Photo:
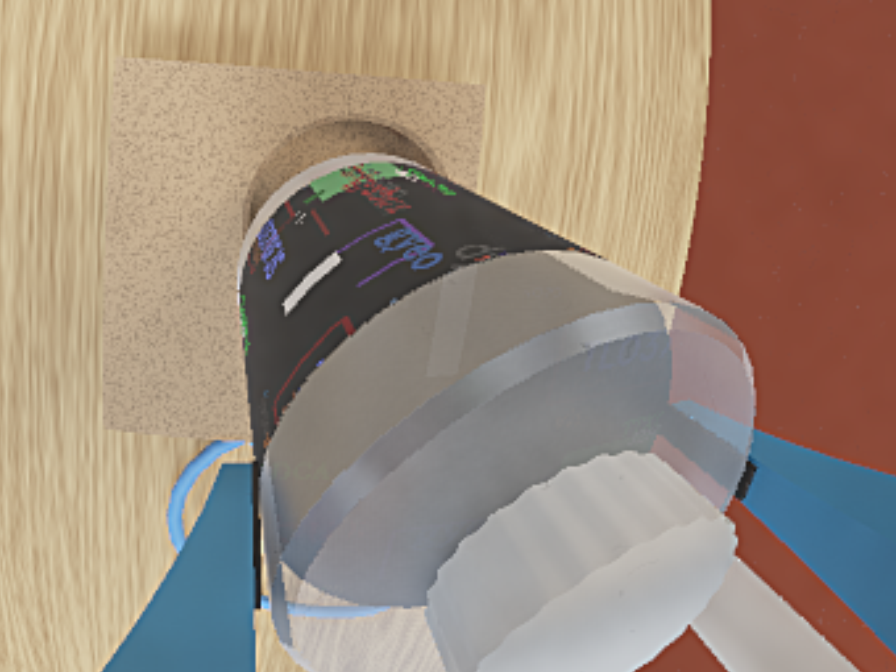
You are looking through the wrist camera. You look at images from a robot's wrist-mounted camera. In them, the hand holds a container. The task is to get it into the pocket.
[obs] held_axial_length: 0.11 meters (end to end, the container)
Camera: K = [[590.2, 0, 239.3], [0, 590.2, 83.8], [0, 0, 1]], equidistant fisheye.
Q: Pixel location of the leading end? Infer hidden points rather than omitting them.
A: (359, 271)

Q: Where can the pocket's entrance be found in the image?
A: (351, 222)

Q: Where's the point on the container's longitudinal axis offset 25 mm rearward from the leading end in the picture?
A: (386, 311)

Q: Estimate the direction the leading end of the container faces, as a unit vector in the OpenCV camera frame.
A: [-0.04, -0.03, 1.00]

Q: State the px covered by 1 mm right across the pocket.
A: 3.2

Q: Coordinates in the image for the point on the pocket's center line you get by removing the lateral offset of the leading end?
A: (378, 254)

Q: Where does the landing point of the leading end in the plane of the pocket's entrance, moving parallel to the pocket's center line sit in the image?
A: (336, 236)

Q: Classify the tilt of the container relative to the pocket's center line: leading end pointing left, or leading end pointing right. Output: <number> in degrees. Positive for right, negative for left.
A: -2

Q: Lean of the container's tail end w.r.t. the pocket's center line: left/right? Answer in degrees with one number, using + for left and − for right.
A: -2

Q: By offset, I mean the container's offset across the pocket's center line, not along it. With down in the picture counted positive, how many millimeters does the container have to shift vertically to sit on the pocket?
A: -4 mm

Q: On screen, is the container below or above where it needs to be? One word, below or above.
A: below

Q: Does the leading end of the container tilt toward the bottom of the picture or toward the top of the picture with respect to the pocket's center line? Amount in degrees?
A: 2 degrees up

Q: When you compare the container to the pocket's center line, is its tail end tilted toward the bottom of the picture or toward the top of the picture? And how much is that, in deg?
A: 2 degrees down
